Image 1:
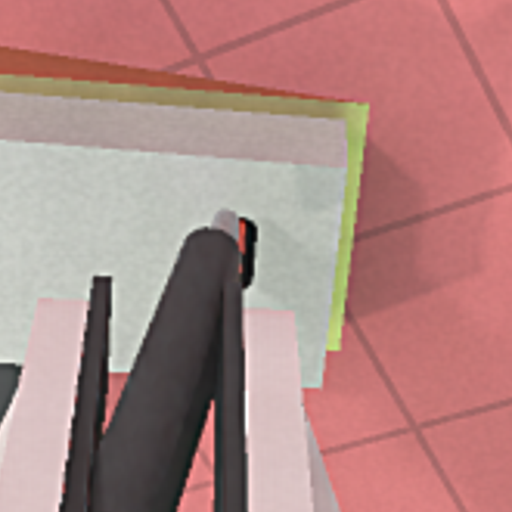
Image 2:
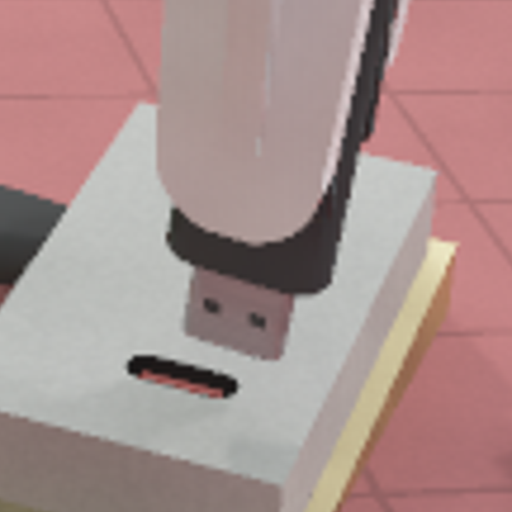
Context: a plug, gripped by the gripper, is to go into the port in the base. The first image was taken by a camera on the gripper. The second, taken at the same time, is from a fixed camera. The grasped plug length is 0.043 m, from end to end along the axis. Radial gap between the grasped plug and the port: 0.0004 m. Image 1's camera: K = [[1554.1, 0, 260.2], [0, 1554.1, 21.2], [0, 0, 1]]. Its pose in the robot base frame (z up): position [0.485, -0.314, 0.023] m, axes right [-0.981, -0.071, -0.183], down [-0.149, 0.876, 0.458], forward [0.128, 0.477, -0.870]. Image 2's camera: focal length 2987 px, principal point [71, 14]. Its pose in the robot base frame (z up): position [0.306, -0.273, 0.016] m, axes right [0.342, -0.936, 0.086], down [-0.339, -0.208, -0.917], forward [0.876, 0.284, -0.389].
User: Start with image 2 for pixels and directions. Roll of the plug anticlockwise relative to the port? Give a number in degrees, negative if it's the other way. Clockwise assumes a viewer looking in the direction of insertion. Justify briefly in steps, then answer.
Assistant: Across its tip, its midline runs from [182, 327] to [281, 359]
Matched to the port, that would run from [182, 327] to [281, 359]
So it's rolled about 0°
Final answer: 0
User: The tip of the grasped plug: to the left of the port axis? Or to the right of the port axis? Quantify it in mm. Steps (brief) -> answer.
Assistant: Tip at [231, 343], port at [181, 376]
Gap along the axis ≈ 3.3 mm
Pushed straight in, it lands at [229, 377]
Its miss has a component of 47.2 px to the right
Scale that way ≈ 12.83 px/mm
Offset = 47.2 / 12.83 = 3.7 mm
Final answer: right, 3.7 mm
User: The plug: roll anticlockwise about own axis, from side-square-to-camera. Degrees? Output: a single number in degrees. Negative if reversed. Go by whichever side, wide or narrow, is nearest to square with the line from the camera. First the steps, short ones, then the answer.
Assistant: Across its tip, its midline runs from [182, 327] to [281, 359]
Square to the camera, that would run from [180, 332] to [283, 354]
So it's rolled about 11° clockwise
Final answer: -11
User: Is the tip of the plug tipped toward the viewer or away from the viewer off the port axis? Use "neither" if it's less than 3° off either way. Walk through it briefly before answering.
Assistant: Tip at [231, 343]
10 mm back along its center line: [254, 231]
If it were straight, that would be at [240, 237]
The difference has a component of 8.5 px away from the viewer
At about 7.52 px/mm, that's 8.5 / 7.52 = 1.1 mm
Its tail end leans asin(1.1 / 10) = 6° that way, so its tip points toward the viewer
Final answer: toward
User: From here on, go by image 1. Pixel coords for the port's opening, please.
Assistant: [238, 254]
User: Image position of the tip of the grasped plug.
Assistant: [225, 245]
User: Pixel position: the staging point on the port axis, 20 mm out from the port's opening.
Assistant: [226, 393]
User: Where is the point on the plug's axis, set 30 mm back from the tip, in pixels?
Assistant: [151, 447]
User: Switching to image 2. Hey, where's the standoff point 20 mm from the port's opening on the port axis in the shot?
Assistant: [196, 162]
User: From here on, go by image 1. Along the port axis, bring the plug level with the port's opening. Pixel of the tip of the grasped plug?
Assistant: [227, 225]
